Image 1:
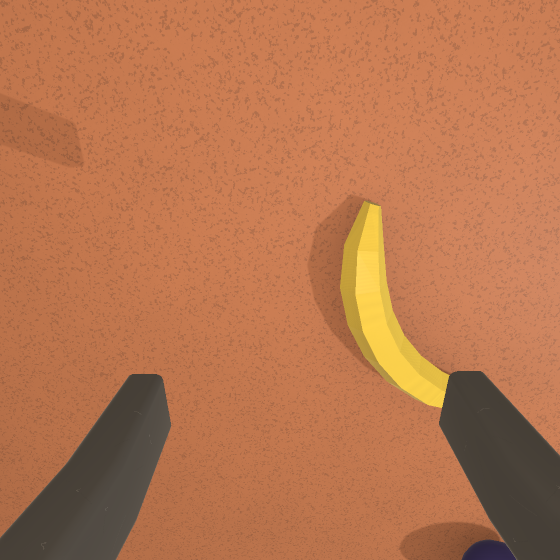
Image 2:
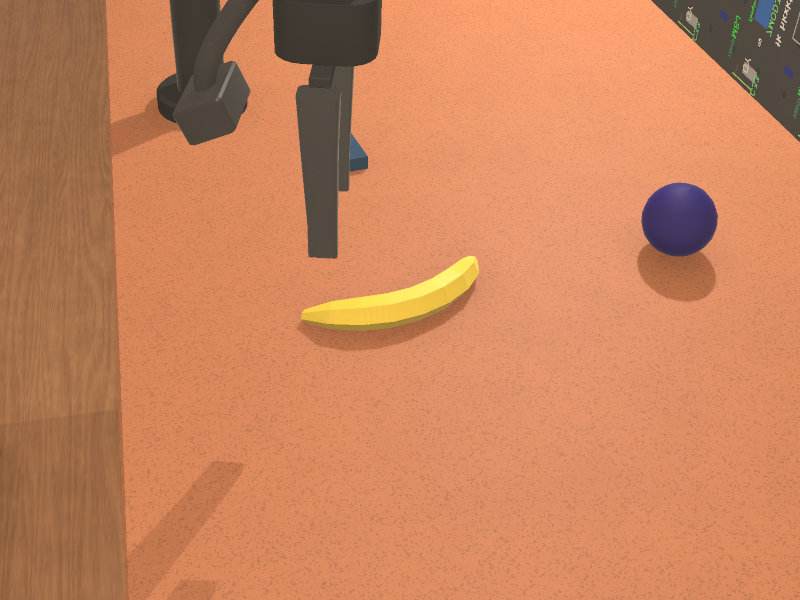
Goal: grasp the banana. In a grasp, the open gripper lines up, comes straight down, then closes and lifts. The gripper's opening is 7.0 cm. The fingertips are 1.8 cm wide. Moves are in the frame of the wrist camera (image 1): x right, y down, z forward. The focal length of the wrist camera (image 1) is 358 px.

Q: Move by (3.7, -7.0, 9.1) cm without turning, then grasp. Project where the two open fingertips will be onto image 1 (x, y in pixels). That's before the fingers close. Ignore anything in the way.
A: (296, 204) and (434, 202)

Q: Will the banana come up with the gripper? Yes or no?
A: No

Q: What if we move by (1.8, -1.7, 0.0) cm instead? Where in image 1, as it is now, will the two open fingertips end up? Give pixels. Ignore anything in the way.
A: (239, 337) and (515, 335)

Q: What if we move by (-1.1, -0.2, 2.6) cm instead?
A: (158, 368) and (373, 366)

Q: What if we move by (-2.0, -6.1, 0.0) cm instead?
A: (87, 163) and (363, 159)

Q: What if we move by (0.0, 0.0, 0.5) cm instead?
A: (173, 396) and (434, 394)

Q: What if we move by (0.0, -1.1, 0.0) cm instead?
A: (167, 360) and (443, 357)

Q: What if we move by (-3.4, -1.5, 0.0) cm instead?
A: (33, 344) and (308, 341)

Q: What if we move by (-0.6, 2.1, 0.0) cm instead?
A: (145, 487) and (421, 485)
